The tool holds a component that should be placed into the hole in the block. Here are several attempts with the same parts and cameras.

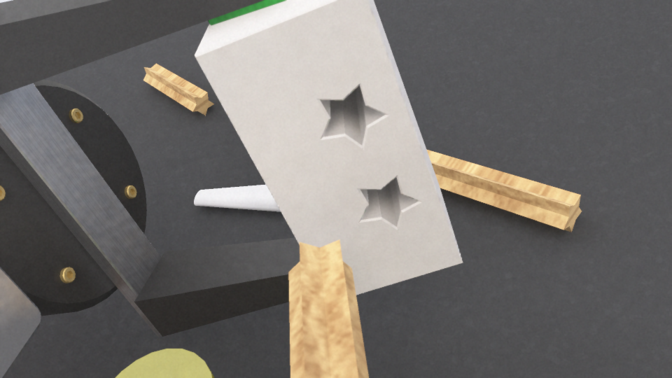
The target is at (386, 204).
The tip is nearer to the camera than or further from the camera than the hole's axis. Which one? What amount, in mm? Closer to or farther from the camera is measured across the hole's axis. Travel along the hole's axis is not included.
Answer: Further, 3 mm
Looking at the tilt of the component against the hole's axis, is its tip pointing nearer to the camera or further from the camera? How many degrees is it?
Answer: Further, 1°
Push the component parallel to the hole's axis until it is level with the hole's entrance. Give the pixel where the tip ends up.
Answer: (320, 219)

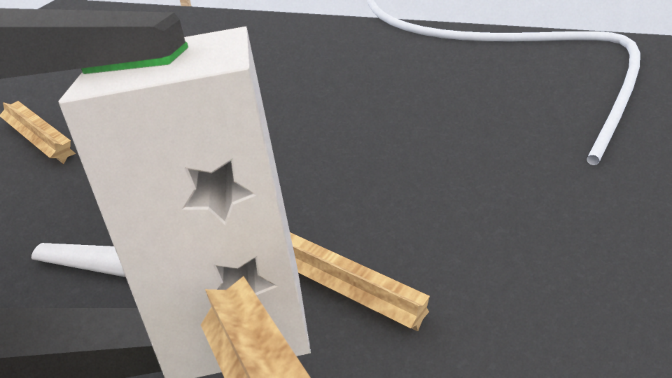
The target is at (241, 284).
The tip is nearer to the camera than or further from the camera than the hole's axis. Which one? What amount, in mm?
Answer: Further, 1 mm
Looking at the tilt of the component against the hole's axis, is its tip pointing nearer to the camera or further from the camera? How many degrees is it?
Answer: Further, 7°
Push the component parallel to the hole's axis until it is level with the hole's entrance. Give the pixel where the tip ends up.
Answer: (229, 286)

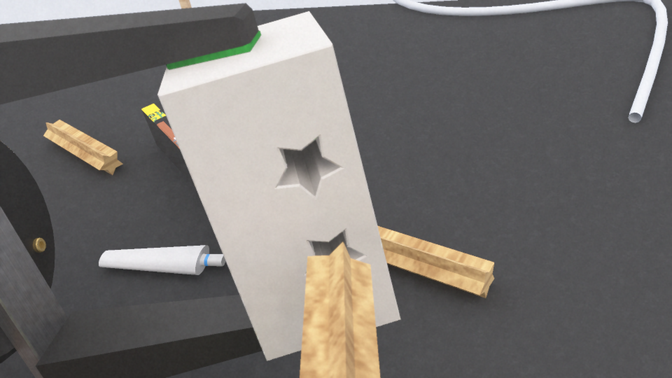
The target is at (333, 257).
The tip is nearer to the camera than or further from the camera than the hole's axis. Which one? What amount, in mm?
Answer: Nearer, 4 mm
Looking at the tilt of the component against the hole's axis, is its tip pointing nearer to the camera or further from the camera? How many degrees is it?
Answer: Nearer, 1°
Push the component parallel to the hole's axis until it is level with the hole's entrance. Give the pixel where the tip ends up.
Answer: (329, 243)

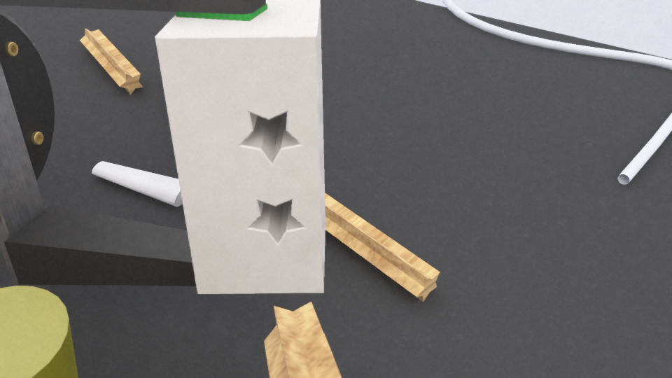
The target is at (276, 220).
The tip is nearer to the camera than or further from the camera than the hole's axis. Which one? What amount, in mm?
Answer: Further, 9 mm
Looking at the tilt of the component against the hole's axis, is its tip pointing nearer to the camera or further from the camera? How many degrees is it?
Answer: Further, 20°
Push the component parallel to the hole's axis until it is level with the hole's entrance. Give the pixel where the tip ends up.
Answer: (300, 249)

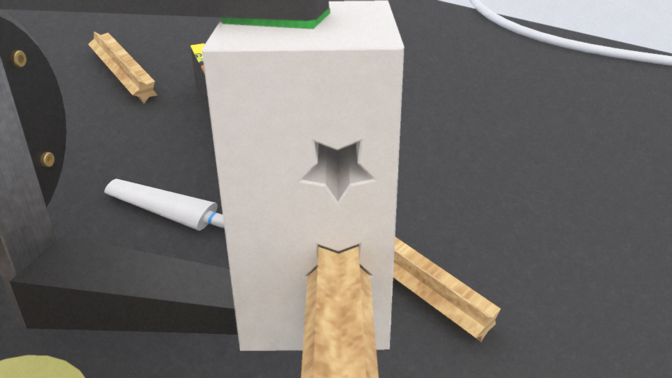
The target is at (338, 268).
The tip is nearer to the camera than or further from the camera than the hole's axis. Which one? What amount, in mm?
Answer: 0 mm
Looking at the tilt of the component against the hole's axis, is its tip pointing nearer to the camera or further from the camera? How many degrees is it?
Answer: 0°
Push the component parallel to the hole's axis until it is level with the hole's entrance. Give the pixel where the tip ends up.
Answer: (338, 268)

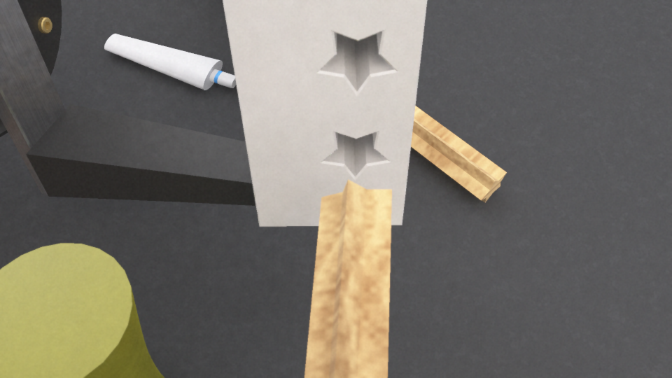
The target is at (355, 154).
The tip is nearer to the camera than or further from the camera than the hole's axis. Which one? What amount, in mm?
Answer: Nearer, 6 mm
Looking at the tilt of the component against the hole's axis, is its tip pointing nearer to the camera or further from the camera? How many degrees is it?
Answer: Nearer, 12°
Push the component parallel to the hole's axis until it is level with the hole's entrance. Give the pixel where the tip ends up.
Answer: (356, 132)

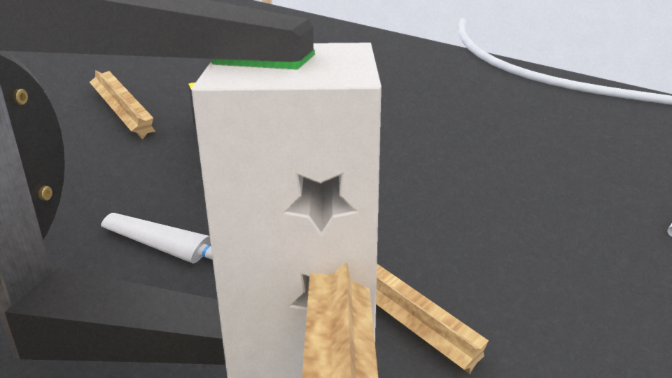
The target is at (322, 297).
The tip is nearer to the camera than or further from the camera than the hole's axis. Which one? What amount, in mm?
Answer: Nearer, 3 mm
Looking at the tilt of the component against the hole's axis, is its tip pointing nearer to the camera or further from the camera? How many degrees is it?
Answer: Further, 4°
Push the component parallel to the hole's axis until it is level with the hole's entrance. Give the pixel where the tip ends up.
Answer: (336, 287)

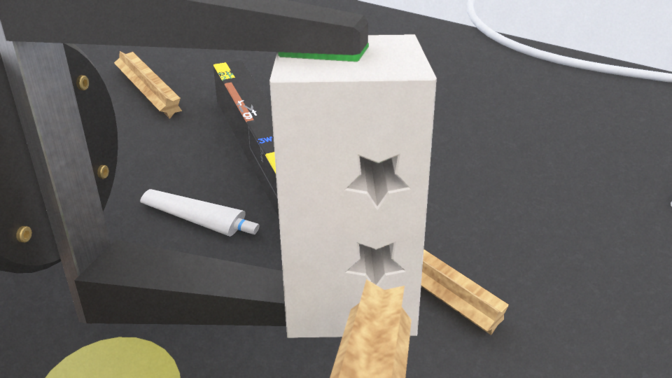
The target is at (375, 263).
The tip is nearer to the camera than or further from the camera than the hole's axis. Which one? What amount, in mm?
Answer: Nearer, 3 mm
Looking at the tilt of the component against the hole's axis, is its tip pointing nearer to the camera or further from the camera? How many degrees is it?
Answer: Further, 12°
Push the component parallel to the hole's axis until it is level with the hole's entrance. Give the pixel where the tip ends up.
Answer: (376, 255)
